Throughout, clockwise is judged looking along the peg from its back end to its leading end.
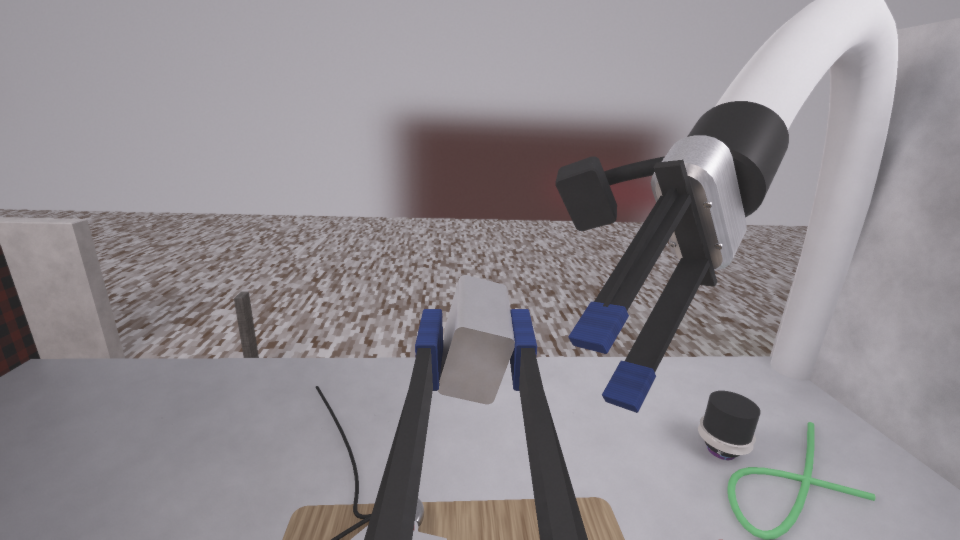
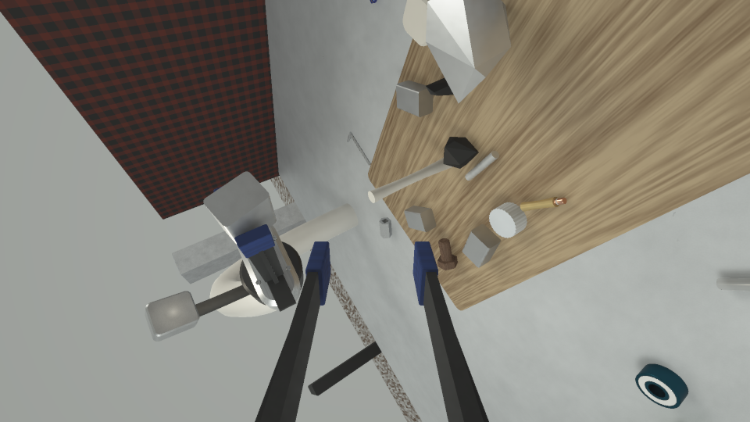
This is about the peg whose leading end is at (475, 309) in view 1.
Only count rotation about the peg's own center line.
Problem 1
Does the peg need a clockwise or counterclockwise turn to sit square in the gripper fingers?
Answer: counterclockwise
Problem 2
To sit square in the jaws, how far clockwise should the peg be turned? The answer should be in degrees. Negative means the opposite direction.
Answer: -16
